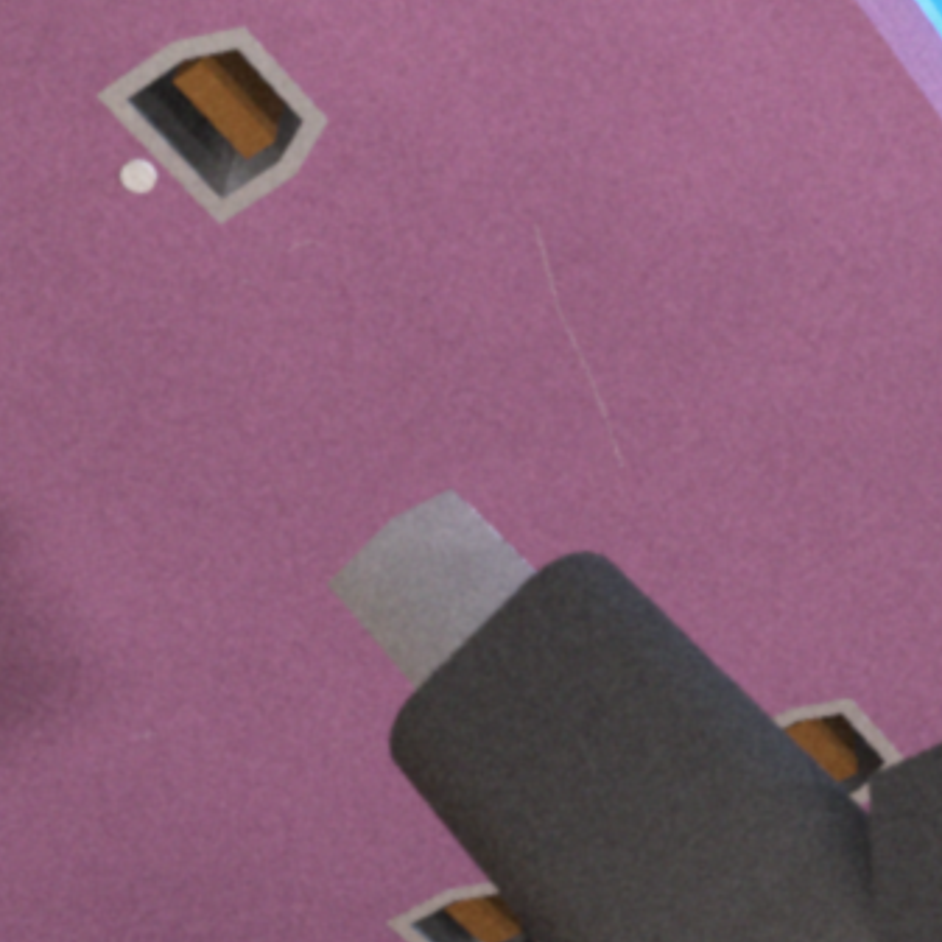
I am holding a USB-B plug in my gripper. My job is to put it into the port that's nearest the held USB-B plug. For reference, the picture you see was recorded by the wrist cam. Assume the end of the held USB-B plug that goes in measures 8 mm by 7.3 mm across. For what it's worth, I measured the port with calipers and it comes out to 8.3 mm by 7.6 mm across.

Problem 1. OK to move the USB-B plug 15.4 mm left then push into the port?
No. Tilt the USB-B plug's rear end 29 degrees left and 13 degrees away from the camera, pivoting on its tip. Roll it 3 degrees counterclockwise, as seen from its rear end. Then make that move, and push it straight in.

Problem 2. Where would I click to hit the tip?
x=427, y=569

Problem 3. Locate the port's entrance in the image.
x=222, y=117

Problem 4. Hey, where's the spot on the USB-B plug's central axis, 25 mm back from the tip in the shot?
x=693, y=862

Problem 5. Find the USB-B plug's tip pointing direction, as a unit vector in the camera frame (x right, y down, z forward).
[-0.55, -0.48, 0.69]

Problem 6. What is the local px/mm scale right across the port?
17.5

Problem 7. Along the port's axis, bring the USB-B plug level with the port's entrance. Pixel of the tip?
x=480, y=177

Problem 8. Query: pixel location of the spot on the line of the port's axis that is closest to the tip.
x=103, y=505
